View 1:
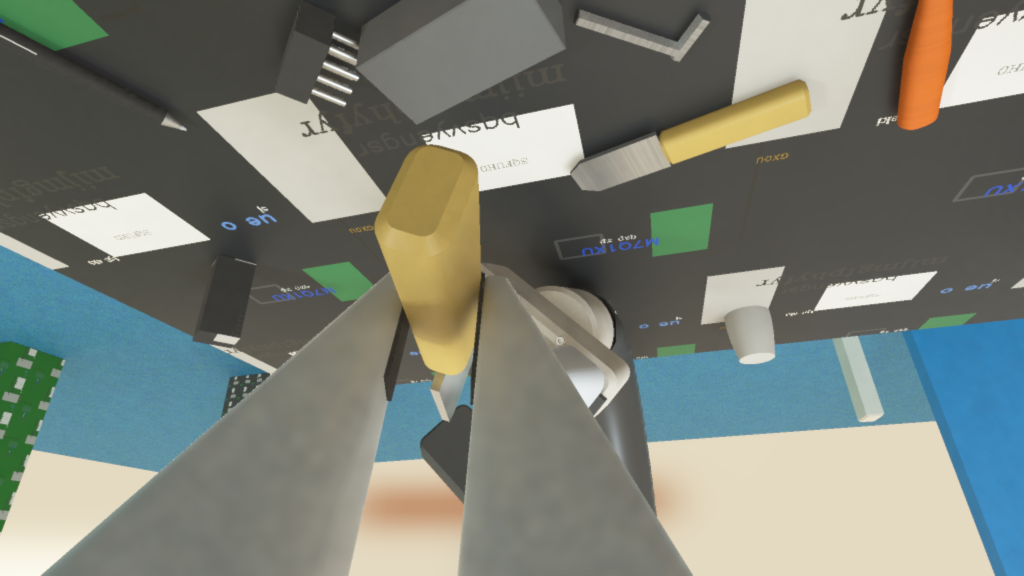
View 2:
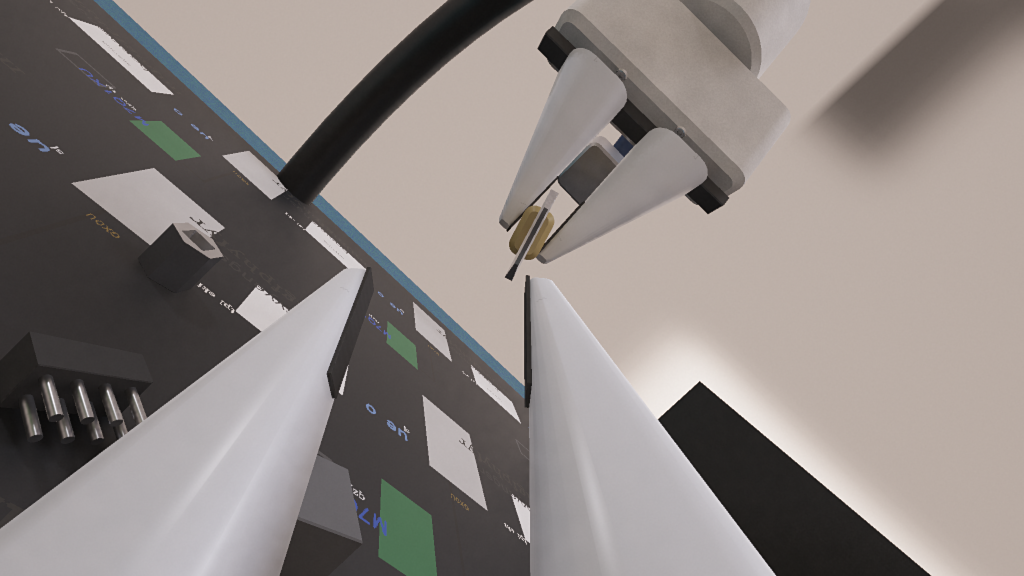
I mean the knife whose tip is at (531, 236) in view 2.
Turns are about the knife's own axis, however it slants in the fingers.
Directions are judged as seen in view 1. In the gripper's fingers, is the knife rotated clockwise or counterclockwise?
clockwise

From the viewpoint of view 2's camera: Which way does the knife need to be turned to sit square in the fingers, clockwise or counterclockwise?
clockwise

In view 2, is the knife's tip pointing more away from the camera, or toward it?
toward

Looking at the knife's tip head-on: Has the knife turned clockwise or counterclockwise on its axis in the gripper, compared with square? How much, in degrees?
15° counterclockwise
